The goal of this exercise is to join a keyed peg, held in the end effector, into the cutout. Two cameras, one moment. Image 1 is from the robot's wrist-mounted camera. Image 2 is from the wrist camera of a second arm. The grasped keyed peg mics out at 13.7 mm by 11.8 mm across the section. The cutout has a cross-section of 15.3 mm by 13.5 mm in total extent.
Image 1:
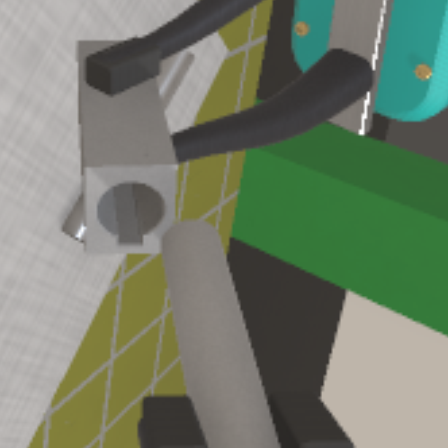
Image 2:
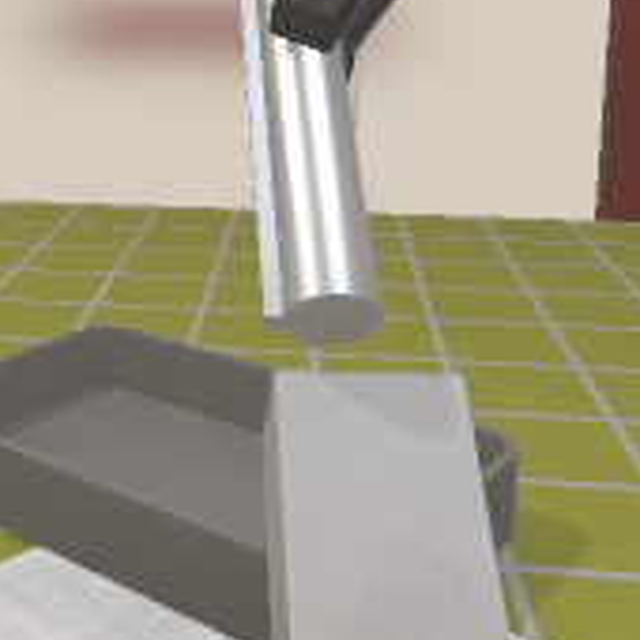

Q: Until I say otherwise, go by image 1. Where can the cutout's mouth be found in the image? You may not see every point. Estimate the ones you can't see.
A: (130, 211)
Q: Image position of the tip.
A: (190, 243)
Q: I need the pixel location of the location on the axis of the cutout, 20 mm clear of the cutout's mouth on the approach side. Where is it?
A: (140, 281)
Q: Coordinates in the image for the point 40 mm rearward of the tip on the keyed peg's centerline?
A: (231, 421)
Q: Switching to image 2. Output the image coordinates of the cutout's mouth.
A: (357, 408)
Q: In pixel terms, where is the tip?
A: (331, 321)
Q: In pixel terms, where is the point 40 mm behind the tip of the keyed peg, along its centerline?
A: (301, 72)
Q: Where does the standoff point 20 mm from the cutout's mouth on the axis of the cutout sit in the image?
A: (342, 270)
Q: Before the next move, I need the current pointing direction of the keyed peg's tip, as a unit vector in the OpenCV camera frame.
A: [0.01, 0.77, -0.64]
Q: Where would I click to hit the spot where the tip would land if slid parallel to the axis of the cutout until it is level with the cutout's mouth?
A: (335, 361)
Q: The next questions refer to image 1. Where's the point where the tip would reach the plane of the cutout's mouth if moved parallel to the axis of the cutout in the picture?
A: (186, 226)
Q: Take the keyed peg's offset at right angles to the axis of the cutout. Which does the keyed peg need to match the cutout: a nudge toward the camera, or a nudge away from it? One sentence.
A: It needs a nudge toward the camera.
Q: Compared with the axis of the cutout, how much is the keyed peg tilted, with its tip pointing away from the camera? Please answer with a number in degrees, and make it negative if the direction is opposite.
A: -1.1
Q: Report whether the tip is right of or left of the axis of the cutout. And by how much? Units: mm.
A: right, 10.4 mm
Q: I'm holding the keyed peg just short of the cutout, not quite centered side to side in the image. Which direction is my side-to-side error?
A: Rightward.
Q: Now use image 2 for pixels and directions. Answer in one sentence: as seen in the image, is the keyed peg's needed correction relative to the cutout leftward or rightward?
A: Its needed correction is rightward.
